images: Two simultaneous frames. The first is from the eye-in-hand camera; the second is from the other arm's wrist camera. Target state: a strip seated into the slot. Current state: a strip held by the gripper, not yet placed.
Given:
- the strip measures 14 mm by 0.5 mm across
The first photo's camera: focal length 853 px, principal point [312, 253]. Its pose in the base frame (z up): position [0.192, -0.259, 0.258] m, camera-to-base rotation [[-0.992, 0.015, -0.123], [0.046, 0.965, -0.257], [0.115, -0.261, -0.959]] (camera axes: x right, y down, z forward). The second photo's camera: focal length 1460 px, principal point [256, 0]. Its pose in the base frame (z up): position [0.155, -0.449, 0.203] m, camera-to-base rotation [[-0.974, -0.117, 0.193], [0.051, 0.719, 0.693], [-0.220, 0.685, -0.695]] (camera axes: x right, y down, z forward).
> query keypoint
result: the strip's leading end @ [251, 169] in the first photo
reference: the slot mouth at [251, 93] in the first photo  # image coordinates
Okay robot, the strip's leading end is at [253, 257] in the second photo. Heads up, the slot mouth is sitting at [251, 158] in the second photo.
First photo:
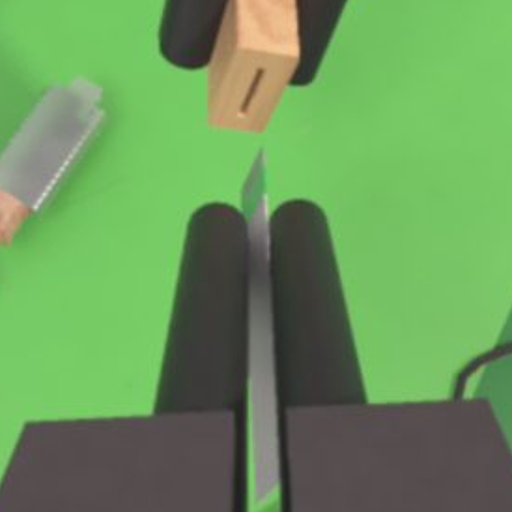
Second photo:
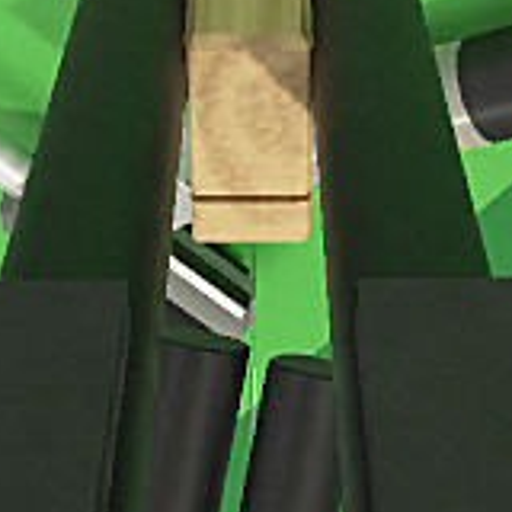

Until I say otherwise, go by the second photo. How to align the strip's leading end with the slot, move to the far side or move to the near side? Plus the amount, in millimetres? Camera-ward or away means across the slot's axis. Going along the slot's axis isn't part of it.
near side, 1.8 mm
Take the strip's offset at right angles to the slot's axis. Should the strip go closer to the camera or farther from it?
Closer
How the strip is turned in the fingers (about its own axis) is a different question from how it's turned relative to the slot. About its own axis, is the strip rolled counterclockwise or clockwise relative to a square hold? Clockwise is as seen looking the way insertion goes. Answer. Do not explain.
clockwise
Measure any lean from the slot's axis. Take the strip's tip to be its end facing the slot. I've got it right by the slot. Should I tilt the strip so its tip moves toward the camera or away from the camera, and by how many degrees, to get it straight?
Tip toward the camera, 3.9°
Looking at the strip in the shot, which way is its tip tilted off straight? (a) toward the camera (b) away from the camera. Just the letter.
b
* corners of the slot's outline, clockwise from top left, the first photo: [258, 69], [265, 70], [244, 115], [238, 115]
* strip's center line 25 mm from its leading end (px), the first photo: [258, 289]
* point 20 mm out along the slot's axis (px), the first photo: [255, 184]
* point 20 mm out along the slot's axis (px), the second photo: [253, 296]
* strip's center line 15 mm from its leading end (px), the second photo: [253, 357]
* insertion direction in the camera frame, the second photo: [-0.01, -0.83, -0.55]
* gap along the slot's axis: 15.8 mm
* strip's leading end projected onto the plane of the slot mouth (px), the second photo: [251, 147]
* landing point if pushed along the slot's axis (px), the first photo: [248, 98]
